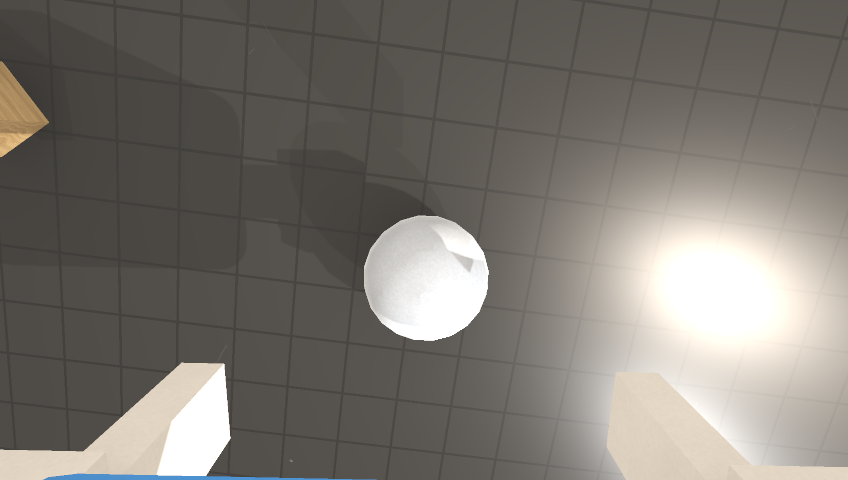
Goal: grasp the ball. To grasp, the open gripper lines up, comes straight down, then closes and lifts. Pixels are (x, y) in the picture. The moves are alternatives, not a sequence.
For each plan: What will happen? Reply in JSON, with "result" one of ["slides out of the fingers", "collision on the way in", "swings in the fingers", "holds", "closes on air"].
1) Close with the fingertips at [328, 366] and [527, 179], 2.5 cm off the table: {"result": "holds"}
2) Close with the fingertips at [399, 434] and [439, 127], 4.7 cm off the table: {"result": "closes on air"}
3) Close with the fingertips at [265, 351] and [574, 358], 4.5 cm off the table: {"result": "closes on air"}
